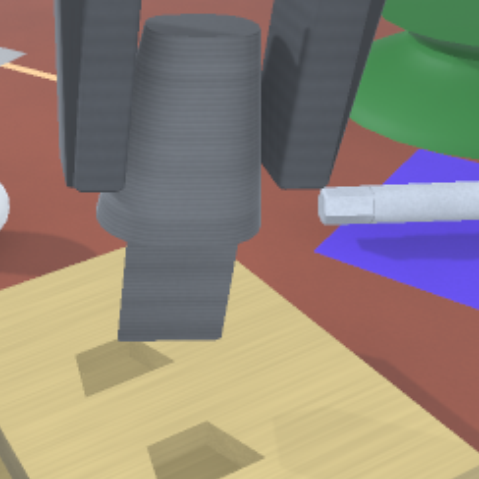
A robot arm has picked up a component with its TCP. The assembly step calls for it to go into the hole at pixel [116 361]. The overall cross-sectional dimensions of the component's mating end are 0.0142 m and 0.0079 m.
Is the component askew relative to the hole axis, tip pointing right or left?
left
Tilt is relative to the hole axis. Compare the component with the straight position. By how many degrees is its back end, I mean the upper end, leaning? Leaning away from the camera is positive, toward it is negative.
+3°
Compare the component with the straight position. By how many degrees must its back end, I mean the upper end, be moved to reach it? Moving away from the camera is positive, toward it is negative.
-3°
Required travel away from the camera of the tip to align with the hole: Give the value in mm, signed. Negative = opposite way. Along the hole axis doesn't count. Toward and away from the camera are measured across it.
+5
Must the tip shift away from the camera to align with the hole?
yes
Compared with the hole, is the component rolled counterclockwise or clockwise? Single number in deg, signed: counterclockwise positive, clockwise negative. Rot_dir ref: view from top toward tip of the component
-21
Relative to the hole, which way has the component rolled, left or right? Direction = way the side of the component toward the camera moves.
left
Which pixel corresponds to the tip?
[163, 323]
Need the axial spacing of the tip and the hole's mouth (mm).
12 mm
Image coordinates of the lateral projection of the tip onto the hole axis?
[113, 300]
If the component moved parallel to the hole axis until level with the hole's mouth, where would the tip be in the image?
[163, 386]
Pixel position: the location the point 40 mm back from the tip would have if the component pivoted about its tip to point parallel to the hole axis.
[162, 52]
